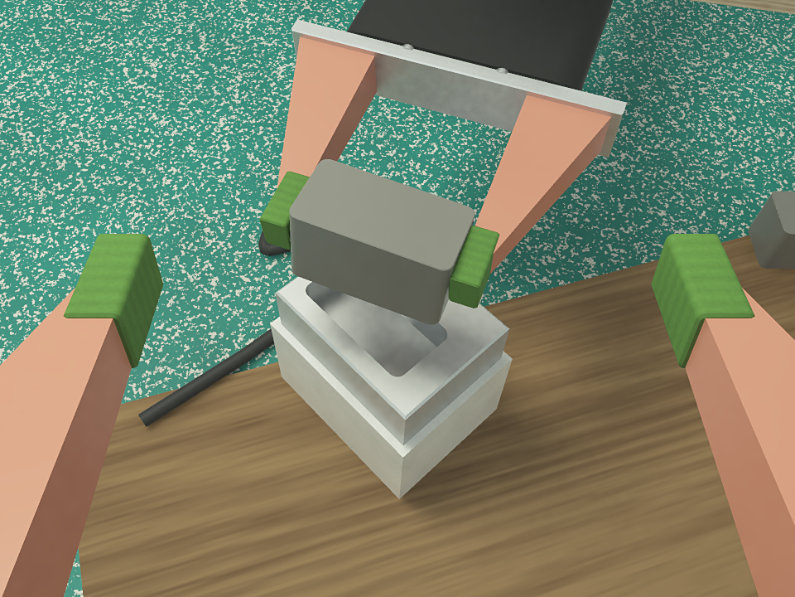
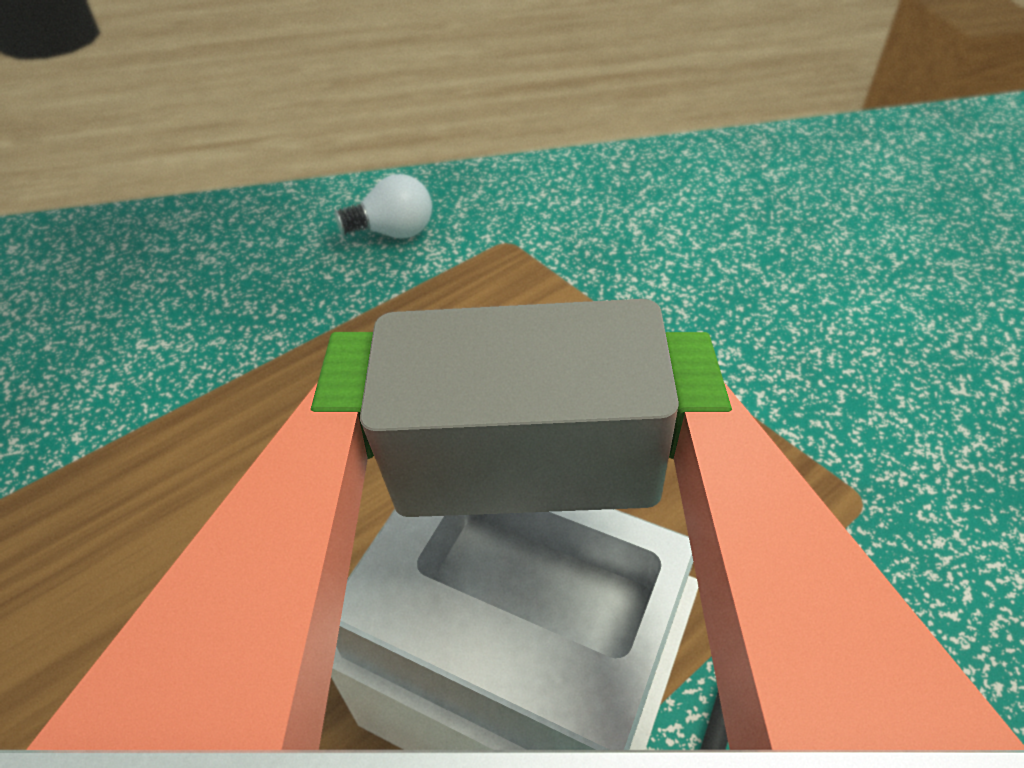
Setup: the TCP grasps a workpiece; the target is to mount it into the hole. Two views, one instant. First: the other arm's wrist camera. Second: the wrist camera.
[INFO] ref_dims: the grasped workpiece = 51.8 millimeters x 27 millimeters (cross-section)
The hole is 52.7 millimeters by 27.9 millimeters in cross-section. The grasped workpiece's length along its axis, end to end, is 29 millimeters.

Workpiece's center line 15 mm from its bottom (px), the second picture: (521,409)
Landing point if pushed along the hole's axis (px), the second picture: (527,543)
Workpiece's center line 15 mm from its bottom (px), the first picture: (380,241)
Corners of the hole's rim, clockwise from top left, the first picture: (301,289), (356,249), (451,334), (396,380)
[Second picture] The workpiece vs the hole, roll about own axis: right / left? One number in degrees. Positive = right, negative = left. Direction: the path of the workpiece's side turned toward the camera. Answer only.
25
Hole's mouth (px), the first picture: (375,311)
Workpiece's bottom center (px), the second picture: (525,454)
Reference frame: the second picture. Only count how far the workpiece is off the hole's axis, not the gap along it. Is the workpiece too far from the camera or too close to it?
Too far from the camera, by 5.1 mm.
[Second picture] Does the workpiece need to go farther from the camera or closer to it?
Closer to the camera, by 5.1 mm.
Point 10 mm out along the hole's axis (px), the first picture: (375,297)
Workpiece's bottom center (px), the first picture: (376,269)
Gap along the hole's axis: 35.3 mm
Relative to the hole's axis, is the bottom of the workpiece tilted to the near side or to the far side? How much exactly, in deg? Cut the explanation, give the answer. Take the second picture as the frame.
3 degrees to the far side
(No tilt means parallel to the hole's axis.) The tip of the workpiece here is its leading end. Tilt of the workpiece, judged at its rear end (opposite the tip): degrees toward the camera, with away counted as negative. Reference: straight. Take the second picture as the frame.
3°
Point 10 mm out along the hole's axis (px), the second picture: (538,541)
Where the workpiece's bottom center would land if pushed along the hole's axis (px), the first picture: (376,324)
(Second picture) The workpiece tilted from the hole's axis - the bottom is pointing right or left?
Right
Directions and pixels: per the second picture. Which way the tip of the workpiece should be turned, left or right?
It should be turned to the left.
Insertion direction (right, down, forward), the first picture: [-0.03, 0.55, 0.84]
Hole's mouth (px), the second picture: (538,563)
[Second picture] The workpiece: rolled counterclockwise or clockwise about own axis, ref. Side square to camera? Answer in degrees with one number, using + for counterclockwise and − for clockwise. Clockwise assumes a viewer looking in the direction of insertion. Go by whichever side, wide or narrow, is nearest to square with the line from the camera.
-4
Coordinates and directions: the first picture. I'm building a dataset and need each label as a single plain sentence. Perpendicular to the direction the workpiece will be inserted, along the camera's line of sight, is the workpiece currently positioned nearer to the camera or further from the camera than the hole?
It is positioned nearer to the camera.
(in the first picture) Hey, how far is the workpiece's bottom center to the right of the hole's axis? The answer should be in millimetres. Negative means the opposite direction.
0.4
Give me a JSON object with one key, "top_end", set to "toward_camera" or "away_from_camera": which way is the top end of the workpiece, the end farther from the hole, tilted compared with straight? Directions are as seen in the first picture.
{"top_end": "away_from_camera"}
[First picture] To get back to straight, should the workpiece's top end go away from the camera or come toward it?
Toward
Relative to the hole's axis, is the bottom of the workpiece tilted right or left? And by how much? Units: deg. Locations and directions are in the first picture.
4 degrees left
